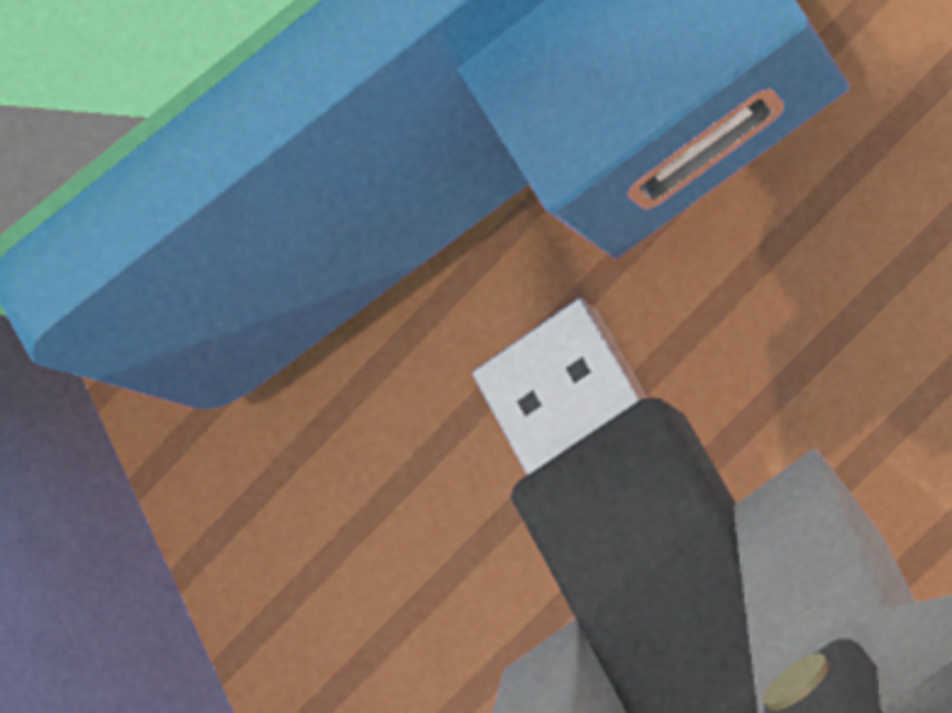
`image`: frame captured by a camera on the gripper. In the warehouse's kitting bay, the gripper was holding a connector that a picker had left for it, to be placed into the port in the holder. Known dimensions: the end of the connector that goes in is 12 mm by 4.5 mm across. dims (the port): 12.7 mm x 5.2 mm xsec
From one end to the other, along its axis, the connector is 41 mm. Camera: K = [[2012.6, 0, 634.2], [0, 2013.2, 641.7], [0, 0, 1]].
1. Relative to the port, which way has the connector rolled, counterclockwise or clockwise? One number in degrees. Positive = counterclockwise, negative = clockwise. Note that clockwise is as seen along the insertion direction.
0
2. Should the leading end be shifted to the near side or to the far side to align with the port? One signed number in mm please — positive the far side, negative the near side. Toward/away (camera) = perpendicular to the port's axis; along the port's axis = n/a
-7
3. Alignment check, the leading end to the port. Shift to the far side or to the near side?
Near side
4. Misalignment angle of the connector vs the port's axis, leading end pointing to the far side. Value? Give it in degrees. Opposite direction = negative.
5
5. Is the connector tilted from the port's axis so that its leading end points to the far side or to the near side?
Far side
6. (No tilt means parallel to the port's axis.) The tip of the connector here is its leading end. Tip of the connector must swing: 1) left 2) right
1
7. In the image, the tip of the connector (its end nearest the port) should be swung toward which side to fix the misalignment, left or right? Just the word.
left
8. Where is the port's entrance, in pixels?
[706, 150]
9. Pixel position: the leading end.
[534, 340]
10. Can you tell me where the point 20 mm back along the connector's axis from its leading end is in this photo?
[638, 527]
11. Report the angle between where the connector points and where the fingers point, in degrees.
57
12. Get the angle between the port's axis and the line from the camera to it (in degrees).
69
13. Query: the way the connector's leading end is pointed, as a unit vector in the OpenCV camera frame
[-0.46, -0.85, 0.26]
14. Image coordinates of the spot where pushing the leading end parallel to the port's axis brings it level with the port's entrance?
[516, 312]
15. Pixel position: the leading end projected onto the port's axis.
[725, 179]
